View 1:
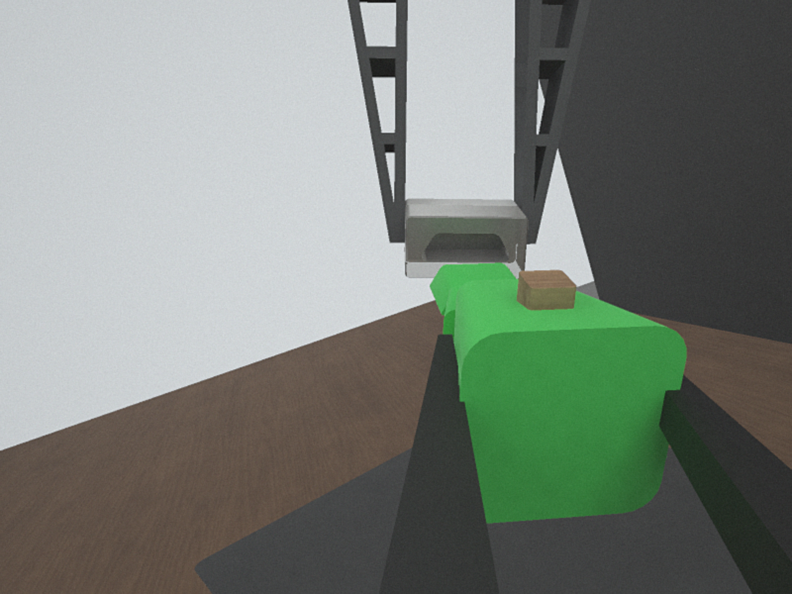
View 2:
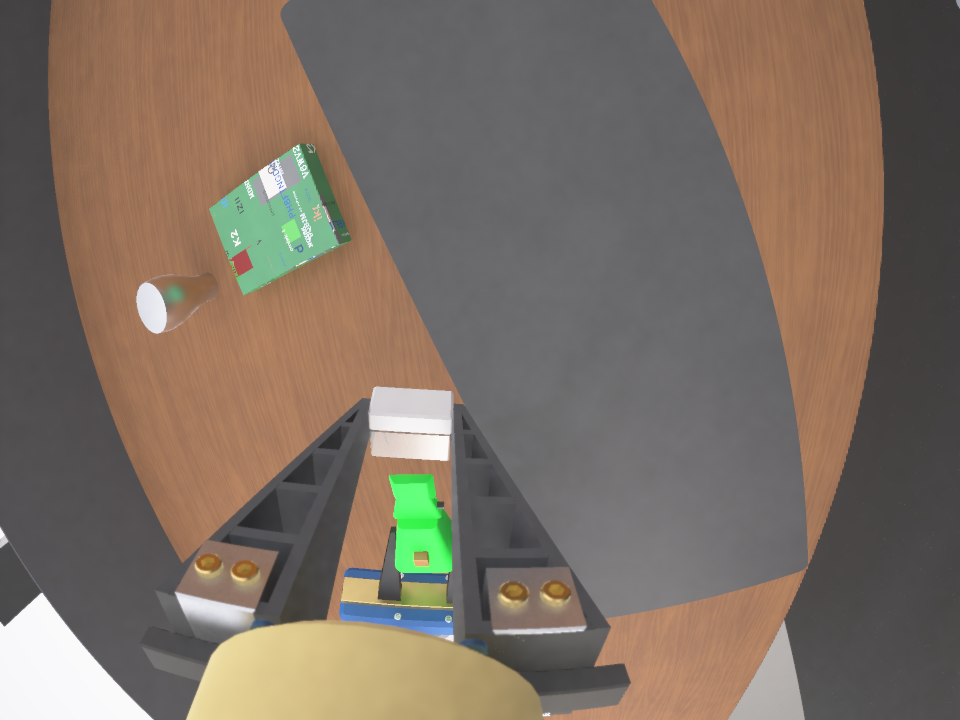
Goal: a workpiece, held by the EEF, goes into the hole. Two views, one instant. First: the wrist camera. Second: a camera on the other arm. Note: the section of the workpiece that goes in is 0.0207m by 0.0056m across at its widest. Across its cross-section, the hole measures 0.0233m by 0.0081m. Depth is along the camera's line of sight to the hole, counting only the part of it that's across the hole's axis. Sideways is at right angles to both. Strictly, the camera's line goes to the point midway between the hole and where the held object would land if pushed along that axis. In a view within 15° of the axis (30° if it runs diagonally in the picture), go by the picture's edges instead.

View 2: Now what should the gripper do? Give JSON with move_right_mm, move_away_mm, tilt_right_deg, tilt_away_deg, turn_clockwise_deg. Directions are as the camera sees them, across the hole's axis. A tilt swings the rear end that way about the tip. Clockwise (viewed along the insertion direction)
{"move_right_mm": 0.7, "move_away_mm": 0.0, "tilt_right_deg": -7, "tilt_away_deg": -3, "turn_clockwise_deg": 0}
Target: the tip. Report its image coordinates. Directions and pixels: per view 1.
x=472, y=274
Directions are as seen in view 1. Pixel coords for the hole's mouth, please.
x=466, y=248
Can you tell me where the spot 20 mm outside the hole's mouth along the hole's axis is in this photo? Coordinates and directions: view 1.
x=473, y=270
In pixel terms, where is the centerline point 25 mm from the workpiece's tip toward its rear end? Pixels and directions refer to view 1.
x=499, y=318
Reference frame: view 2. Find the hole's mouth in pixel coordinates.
x=411, y=444
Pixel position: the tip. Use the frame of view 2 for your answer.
x=410, y=479
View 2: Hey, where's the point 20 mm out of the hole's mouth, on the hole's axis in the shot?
x=411, y=474
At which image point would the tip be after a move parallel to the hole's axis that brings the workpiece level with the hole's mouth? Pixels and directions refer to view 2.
x=409, y=444
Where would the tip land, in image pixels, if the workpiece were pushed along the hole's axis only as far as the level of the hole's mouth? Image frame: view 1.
x=463, y=248
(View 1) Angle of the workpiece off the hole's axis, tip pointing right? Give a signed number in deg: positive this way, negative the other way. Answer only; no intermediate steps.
-5
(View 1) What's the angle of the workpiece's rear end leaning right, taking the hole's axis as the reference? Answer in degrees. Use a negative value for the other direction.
5
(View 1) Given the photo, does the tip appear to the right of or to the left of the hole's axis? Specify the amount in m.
0.0006 m left
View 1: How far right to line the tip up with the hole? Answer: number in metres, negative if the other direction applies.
0.0006
